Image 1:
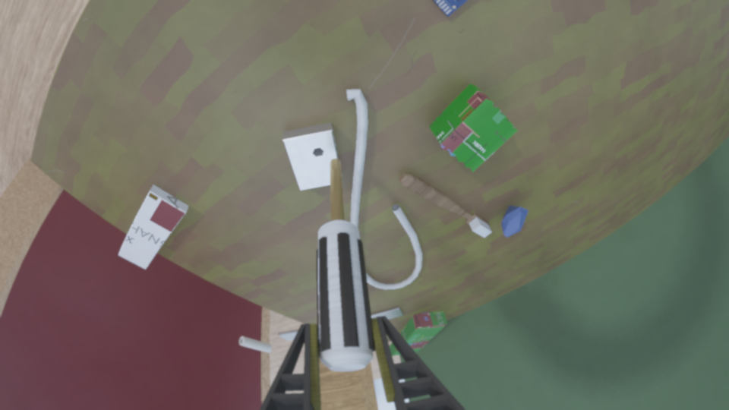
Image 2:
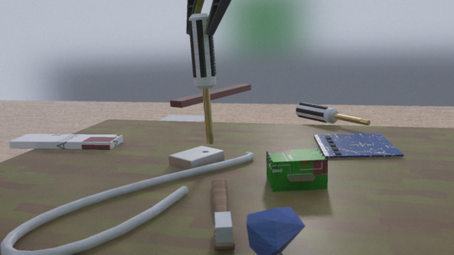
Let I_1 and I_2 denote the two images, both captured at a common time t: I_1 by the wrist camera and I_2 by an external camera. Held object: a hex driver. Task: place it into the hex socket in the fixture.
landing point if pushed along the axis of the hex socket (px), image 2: (210, 153)
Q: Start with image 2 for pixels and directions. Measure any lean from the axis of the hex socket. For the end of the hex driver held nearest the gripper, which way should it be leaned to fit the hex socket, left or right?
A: right
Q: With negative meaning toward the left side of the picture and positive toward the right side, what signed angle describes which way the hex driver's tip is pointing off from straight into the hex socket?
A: +2°
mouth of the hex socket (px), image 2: (205, 151)
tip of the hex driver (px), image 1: (335, 161)
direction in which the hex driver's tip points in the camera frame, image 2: [0.07, 0.98, 0.19]
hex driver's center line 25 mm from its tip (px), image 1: (336, 192)
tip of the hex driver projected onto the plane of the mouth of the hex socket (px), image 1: (334, 152)
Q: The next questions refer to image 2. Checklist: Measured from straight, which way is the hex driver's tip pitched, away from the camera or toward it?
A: The tip is pitched 2° toward the camera.
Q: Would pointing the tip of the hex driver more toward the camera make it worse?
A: Yes
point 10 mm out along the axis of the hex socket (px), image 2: (204, 140)
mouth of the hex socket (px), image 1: (318, 152)
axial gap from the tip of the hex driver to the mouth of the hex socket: 9.0 mm
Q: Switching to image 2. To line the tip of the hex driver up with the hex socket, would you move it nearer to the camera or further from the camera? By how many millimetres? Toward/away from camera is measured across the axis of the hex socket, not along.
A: 8.2 mm further
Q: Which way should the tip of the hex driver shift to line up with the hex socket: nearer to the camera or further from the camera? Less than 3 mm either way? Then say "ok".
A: further
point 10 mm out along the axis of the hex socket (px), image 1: (318, 162)
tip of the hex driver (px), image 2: (210, 143)
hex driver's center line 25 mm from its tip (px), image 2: (208, 115)
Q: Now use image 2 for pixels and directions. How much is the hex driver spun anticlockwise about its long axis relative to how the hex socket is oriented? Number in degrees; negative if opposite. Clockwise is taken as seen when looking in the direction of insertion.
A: 2
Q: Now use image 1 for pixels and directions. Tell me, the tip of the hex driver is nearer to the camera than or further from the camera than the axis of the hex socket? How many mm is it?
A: 1.1 mm further
